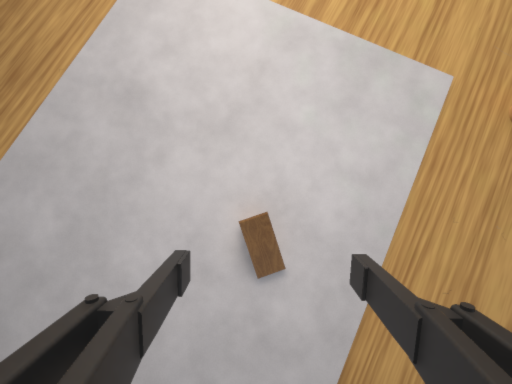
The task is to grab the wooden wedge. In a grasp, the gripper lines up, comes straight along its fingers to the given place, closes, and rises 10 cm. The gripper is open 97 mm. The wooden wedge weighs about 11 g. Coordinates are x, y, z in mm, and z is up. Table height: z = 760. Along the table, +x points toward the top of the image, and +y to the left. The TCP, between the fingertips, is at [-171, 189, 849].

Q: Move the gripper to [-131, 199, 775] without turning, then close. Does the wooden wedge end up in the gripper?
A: Yes.

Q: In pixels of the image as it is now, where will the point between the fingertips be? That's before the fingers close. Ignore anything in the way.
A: [253, 214]

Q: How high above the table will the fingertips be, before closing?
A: 15 mm

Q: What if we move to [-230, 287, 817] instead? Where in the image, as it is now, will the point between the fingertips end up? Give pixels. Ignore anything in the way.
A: [124, 352]

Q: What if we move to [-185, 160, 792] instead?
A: [301, 277]

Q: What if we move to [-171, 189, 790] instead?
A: [266, 260]

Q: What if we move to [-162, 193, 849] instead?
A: [263, 251]

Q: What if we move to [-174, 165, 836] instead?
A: [304, 268]

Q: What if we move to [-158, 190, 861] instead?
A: [269, 244]
